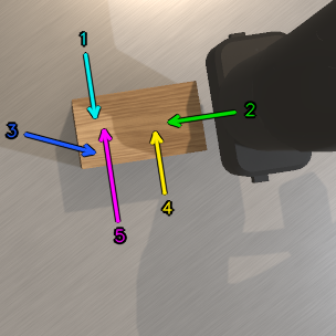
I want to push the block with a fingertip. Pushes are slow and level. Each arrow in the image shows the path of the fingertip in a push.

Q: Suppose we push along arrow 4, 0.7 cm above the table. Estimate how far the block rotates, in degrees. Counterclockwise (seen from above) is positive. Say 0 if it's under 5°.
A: 40
